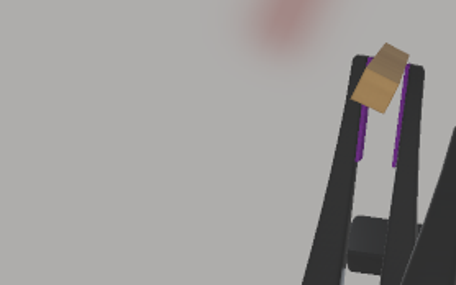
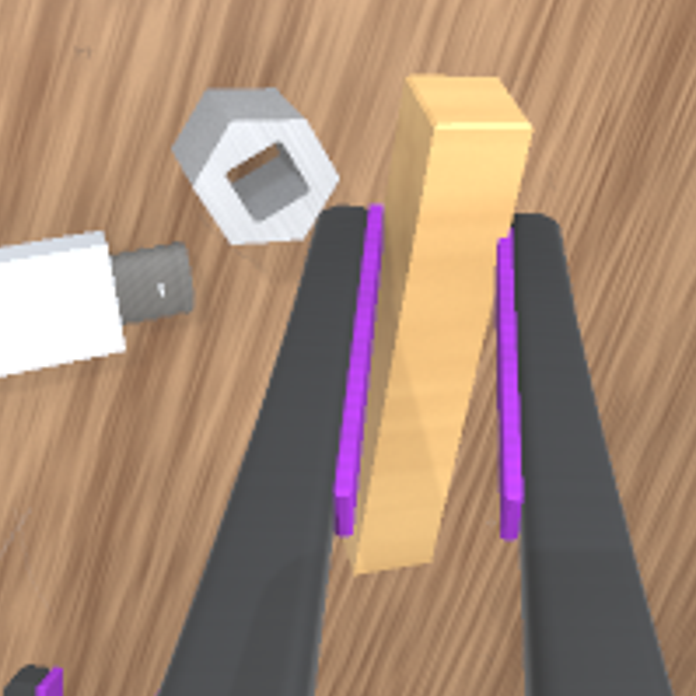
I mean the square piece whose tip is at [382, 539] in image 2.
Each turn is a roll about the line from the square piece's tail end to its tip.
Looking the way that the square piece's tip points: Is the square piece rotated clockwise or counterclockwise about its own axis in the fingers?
counterclockwise

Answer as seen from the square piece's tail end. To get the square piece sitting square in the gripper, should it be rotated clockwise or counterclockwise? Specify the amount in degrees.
clockwise, 19°

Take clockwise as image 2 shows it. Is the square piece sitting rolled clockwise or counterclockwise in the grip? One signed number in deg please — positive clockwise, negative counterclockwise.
-19

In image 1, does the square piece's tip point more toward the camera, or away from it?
toward

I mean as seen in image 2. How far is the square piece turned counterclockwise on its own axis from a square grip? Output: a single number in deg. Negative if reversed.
19
